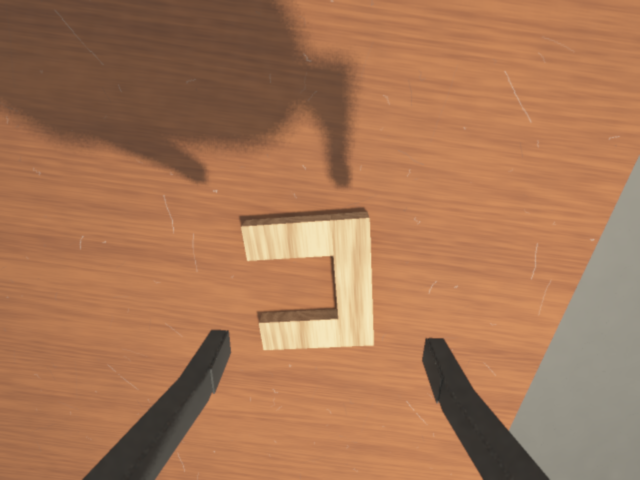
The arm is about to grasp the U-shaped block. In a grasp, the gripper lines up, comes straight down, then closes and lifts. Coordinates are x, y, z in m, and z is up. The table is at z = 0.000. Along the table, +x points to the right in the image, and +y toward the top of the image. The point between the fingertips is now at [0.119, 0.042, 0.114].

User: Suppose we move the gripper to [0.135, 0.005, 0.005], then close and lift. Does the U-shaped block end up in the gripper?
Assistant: Yes.

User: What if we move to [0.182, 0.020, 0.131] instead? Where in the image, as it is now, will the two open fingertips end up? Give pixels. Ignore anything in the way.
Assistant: [421, 440] and [635, 450]

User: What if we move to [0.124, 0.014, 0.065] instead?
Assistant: [272, 322] and [403, 327]
